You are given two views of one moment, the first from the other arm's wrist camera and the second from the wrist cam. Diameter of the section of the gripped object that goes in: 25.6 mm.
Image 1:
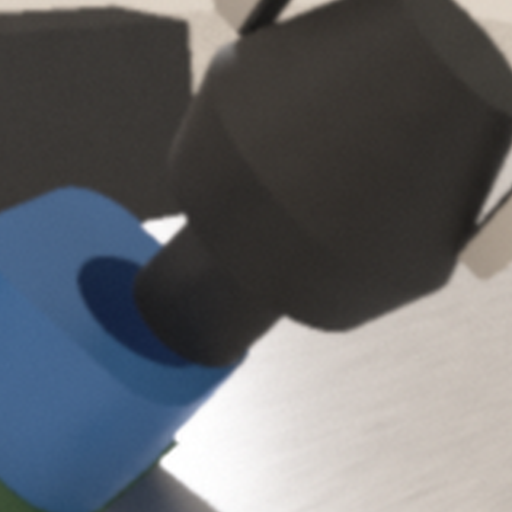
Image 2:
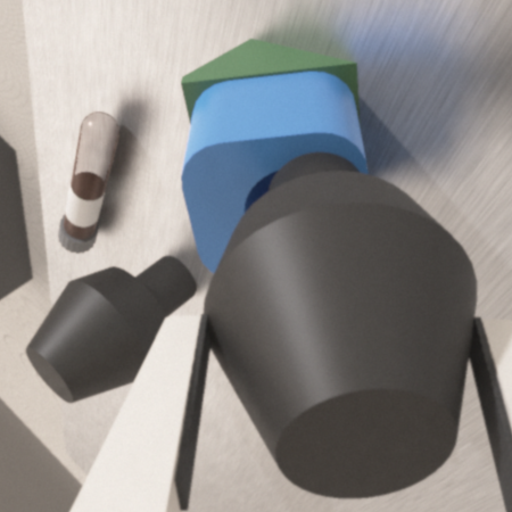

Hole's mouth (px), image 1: (145, 311)
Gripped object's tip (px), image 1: (185, 319)
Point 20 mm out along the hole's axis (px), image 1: (202, 242)
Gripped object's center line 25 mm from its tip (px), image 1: (264, 241)
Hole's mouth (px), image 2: (296, 212)
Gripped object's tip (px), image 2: (316, 192)
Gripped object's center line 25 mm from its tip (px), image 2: (327, 251)
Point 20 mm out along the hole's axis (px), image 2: (298, 259)
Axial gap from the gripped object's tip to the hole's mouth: 1 mm
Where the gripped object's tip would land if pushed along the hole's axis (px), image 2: (316, 190)
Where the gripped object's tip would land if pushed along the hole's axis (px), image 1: (183, 322)
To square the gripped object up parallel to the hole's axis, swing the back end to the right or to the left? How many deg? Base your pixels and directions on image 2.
4° left
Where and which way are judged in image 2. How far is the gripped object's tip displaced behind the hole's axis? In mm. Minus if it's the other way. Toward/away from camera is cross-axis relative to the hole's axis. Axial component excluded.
-7
